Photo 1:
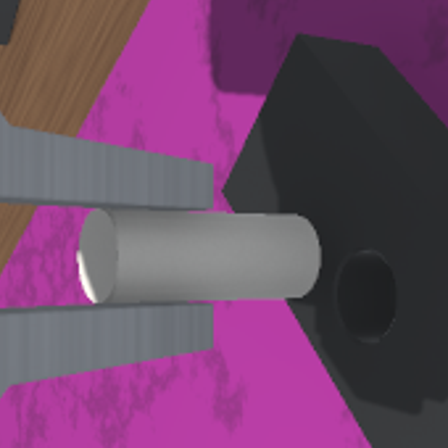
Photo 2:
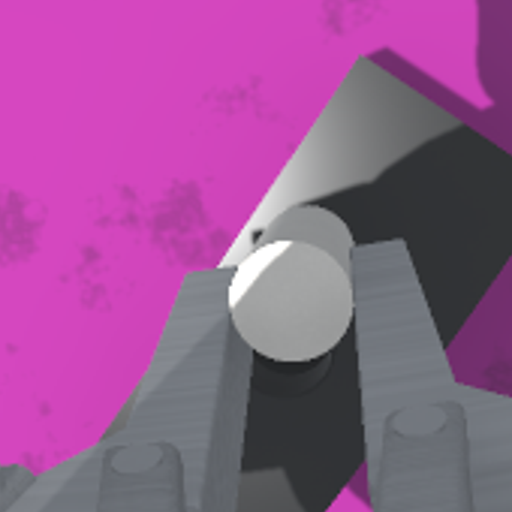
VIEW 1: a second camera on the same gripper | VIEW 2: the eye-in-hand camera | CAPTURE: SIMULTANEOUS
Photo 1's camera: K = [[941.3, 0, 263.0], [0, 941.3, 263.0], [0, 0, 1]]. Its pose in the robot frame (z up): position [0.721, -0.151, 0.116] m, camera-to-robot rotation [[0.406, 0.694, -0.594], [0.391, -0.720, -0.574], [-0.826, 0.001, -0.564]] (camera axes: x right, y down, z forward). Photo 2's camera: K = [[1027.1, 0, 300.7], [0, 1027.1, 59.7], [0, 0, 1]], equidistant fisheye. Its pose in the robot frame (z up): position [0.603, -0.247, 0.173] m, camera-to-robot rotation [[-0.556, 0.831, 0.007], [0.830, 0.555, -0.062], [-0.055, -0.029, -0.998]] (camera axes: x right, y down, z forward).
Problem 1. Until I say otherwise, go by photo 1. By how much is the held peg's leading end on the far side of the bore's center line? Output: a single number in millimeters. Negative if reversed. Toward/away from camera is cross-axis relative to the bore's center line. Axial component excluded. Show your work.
Photo 1: tip at (294, 256), bore at (363, 296)
Photo 2: tip at (307, 252), bore at (284, 351)
Let g be the gap along the axis, d the offset away from photo 1's camera, and s the offset downward in photo 1
s ≈ -6.6 mm
In photo 1 it looks 11.4 mm out along the axis: 0.76 g + 0.65 d + 0.02 s = 11.4
In photo 2 it looks -15.1 mm out along the axis: 0.26 g - 0.86 d + 0.43 s = -15.1
Solving: g = 2.4 mm, d = 15.0 mm
Answer: 15.0
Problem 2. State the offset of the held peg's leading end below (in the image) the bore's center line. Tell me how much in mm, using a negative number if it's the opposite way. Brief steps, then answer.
Tip at (294, 256), bore at (363, 296)
Gap along the axis ≈ 2.4 mm
Pushed straight in, it lands at (306, 256)
Its miss has a component of 39.9 px up in the image
Scale that way ≈ 6.05 px/mm
Offset = 39.9 / 6.05 = 6.6 mm
Answer: -6.6
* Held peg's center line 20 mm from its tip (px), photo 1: (193, 256)
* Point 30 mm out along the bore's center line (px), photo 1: (200, 300)
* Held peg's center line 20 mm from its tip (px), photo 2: (299, 276)
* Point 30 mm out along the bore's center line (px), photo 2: (267, 410)
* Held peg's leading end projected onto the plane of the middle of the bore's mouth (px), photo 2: (307, 249)
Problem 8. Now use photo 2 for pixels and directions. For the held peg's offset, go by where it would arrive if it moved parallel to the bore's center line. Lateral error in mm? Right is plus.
3.6 mm
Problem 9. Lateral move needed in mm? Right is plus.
-3.6 mm
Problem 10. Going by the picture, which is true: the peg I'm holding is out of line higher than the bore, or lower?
higher
